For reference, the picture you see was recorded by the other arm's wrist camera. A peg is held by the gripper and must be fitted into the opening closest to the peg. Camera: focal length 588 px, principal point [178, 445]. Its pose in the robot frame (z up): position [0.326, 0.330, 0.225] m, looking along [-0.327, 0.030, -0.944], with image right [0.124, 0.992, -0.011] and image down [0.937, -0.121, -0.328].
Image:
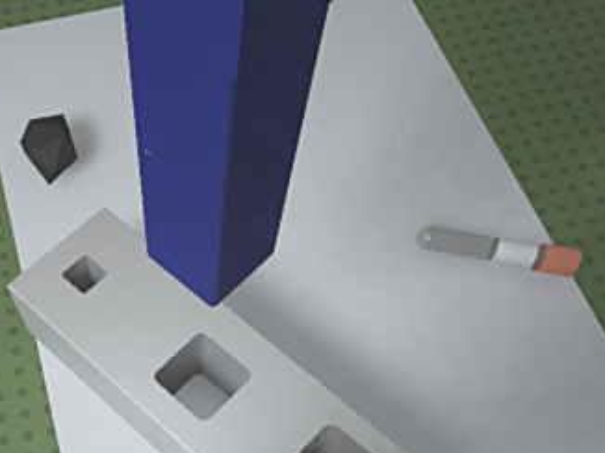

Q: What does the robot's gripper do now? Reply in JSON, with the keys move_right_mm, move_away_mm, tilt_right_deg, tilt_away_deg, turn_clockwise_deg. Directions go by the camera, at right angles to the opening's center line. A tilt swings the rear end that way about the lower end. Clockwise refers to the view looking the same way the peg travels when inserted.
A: {"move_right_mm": 0.0, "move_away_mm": 0.0, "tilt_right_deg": 0, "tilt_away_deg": 0, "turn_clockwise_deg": 0}
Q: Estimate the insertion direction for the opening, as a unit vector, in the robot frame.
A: [0.00, 0.00, -1.00]
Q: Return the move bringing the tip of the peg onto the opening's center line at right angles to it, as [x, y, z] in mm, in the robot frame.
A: [-0.1, 0.0, 0.0]
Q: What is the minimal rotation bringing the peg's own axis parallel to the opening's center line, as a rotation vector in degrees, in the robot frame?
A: [0, 0, 0]
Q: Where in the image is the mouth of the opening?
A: [202, 375]
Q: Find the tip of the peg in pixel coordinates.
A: [210, 251]
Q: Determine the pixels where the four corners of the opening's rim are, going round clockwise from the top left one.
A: [150, 376], [201, 330], [254, 374], [204, 424]
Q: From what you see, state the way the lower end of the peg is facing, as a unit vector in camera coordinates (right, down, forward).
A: [0.01, 0.33, 0.94]
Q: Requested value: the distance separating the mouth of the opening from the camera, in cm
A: 21.1 cm
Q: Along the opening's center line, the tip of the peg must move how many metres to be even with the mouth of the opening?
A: 0.0690 m
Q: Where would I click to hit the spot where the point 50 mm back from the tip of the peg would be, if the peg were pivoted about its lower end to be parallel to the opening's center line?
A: [223, 57]
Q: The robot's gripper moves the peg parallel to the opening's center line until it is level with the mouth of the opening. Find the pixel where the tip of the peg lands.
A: [202, 375]
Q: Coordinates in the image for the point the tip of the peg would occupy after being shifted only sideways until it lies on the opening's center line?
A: [210, 251]
